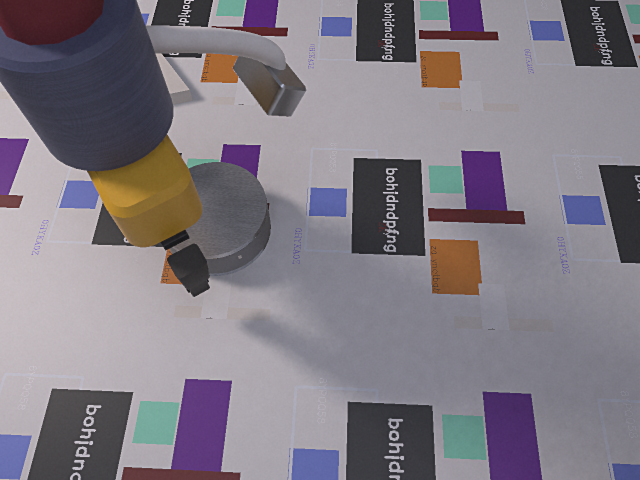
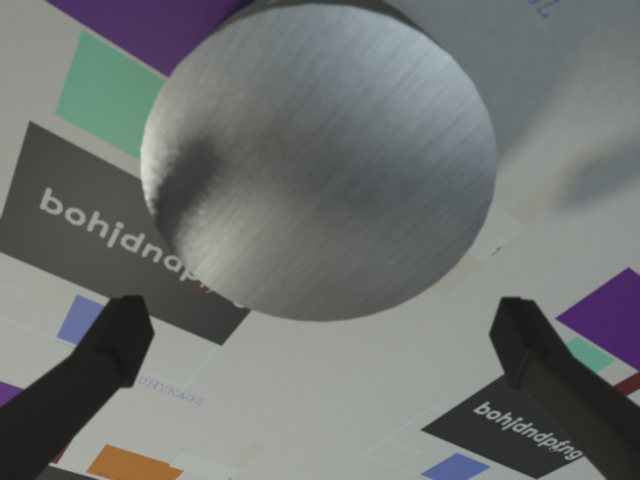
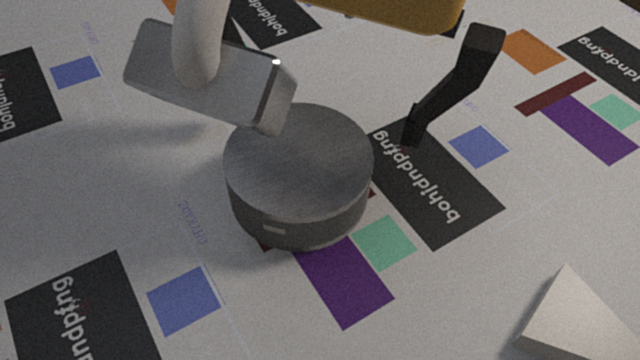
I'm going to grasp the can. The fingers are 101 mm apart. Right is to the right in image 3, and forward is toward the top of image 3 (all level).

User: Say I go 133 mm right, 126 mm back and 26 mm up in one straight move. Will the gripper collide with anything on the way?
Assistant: No
